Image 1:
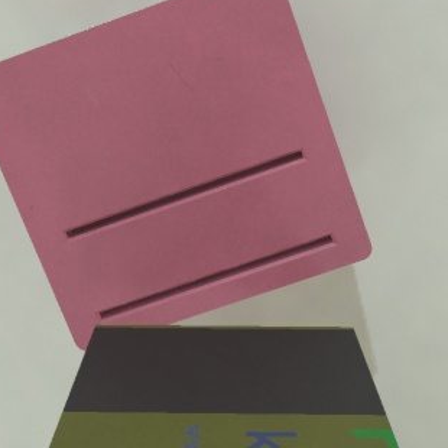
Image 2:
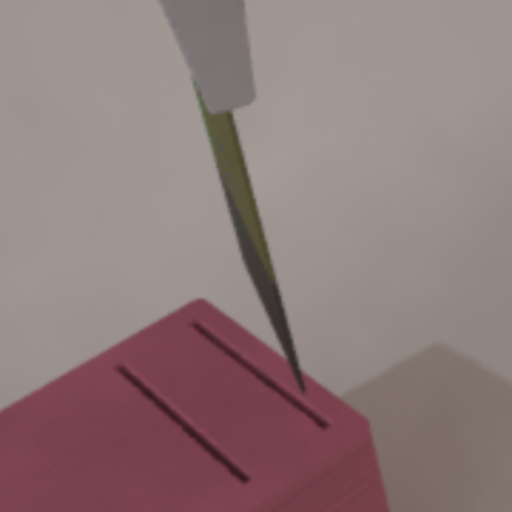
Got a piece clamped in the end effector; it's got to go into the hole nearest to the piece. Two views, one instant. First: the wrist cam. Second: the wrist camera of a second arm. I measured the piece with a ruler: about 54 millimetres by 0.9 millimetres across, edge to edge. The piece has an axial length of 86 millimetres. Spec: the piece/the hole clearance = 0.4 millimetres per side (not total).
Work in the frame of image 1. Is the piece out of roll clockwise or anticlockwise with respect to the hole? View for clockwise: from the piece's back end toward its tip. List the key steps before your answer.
Across its tip, its midline runs from [102, 326] to [346, 328]
Matched to the hole, that would run from [110, 364] to [340, 289]
So it's rolled about 20° clockwise
=> clockwise
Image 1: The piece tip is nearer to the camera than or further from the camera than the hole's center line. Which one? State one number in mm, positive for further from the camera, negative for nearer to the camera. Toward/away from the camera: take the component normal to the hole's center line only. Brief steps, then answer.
Image 1: tip at [224, 327], hole at [214, 279]
Image 2: tip at [273, 323], hole at [256, 369]
Let g be the gap along the axis, d the offset away from image 1's camera, and s the offset to the right in image 1
s ≈ 2.2 mm
In image 1 it looks 9.7 mm out along the axis: 0.42 g + 0.91 d - 0.02 s = 9.7
In image 2 it looks 8.7 mm out along the axis: 0.79 g + 0.03 d + 0.62 s = 8.7
Solving: g = 9.0 mm, d = 6.5 mm
=> 6.5
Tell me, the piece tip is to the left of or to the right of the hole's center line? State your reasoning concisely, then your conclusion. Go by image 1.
Tip at [224, 327], hole at [214, 279]
Gap along the axis ≈ 9.0 mm
Pushed straight in, it lands at [224, 306]
Its miss has a component of 9.7 px to the right
Scale that way ≈ 4.49 px/mm
Offset = 9.7 / 4.49 = 2.2 mm
=> right
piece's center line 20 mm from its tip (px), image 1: [224, 383]
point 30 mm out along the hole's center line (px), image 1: [212, 352]
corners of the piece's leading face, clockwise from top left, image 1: [102, 324], [346, 326], [346, 330], [102, 328]
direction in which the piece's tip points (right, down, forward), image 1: [0.01, -0.17, 0.99]
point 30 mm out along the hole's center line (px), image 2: [224, 262]
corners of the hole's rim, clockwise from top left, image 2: [191, 324], [197, 320], [329, 421], [322, 426]
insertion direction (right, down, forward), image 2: [0.14, 0.83, 0.54]
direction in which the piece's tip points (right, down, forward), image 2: [0.13, 0.83, 0.54]
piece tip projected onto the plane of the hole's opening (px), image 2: [281, 354]
